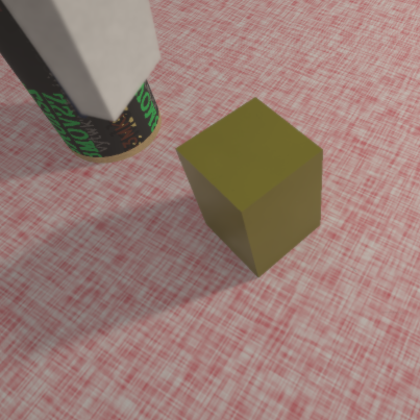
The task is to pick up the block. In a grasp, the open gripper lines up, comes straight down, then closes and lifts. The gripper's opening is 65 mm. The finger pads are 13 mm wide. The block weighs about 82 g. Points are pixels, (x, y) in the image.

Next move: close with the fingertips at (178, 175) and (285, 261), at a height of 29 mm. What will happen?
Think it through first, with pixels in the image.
Way in: clear.
The fingers overlap it by 28 mm from their tips.
Width at the pads: 39 mm
Once gripped, the pads press on it head-on.
Weight: about 82 g
Center of mass: (257, 191), 18 mm horizontally from the middle of where it's gripped
The pads can hold that.
Answer: It's held firmly, and lifts cleanly.
